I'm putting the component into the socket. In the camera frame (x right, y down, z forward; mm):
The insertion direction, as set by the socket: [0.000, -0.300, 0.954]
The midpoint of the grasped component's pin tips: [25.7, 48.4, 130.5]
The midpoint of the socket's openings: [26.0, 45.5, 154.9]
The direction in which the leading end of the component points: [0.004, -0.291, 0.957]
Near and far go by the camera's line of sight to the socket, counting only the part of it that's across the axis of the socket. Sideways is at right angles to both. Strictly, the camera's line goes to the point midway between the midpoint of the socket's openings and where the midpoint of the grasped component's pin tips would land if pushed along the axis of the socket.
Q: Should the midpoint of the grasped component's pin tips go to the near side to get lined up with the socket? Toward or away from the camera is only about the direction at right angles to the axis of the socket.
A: no
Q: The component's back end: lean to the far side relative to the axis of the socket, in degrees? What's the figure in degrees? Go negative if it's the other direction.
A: -1
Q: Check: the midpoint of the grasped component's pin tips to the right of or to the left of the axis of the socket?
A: right
